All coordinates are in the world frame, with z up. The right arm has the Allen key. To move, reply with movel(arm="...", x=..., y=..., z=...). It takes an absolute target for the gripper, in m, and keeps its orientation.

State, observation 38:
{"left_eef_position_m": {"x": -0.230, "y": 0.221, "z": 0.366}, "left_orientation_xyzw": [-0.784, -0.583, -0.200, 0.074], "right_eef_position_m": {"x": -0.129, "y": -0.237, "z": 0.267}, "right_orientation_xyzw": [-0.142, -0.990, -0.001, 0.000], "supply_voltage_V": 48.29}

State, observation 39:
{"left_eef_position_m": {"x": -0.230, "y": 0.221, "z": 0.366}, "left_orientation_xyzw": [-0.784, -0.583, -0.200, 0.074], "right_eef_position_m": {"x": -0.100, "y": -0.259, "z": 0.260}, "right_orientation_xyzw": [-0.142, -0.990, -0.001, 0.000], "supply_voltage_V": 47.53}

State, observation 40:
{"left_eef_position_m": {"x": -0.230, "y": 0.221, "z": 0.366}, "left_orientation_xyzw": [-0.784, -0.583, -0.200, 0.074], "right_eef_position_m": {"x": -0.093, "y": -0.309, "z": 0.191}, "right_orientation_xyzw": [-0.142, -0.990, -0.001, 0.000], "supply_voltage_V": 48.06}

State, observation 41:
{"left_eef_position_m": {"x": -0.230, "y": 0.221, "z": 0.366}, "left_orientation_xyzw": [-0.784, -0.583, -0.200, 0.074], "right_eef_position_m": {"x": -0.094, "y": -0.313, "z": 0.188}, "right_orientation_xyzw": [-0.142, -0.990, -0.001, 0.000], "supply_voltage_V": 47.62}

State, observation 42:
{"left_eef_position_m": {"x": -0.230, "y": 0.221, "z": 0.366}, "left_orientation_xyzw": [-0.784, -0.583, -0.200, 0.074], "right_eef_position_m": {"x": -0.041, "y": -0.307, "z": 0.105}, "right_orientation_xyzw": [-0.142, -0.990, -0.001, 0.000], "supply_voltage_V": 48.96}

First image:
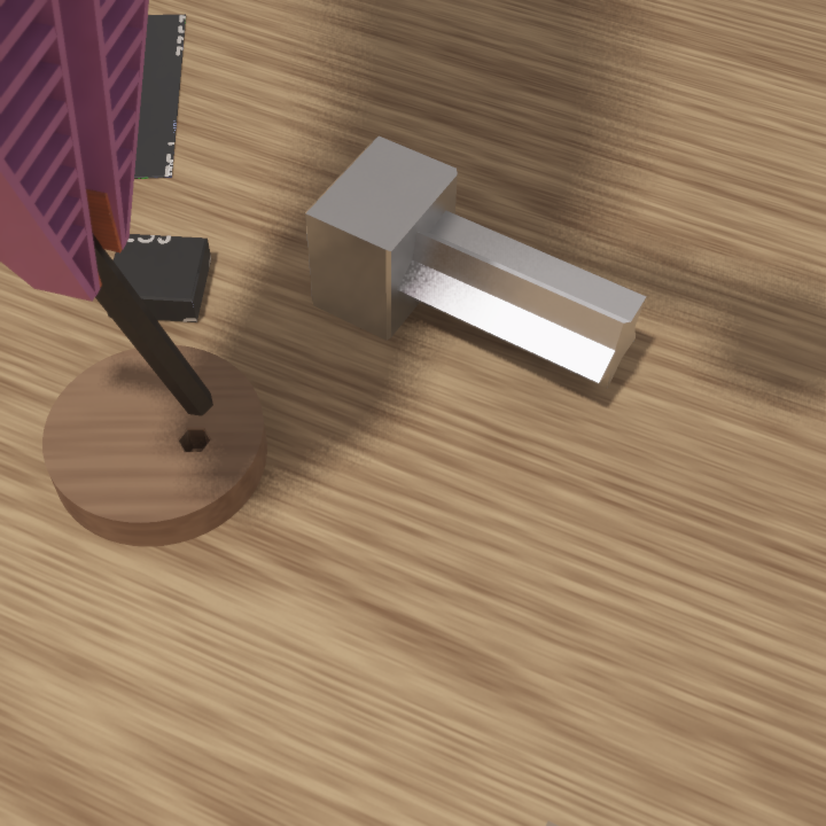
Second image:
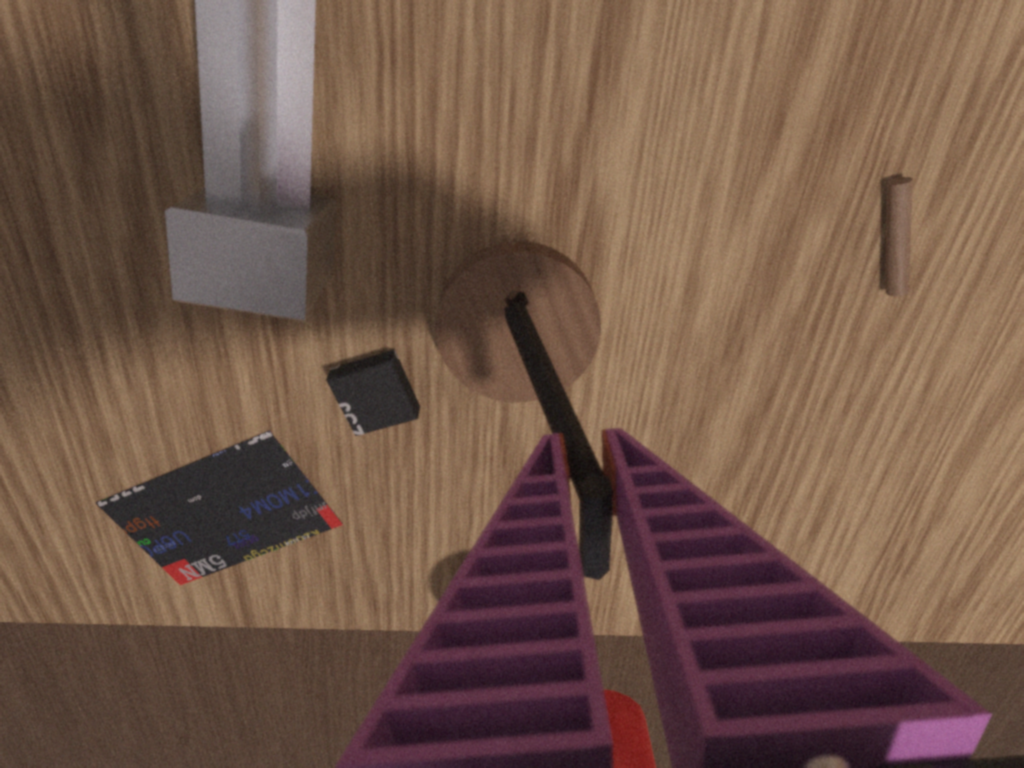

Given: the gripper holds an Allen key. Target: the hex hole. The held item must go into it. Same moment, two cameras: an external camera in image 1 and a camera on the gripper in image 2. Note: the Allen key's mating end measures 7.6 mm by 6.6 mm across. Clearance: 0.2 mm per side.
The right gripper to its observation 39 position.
movel(arm="right", x=-0.100, y=-0.259, z=0.260)
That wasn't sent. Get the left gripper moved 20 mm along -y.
movel(arm="left", x=-0.230, y=0.201, z=0.366)
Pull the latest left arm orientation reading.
[-0.784, -0.583, -0.200, 0.074]
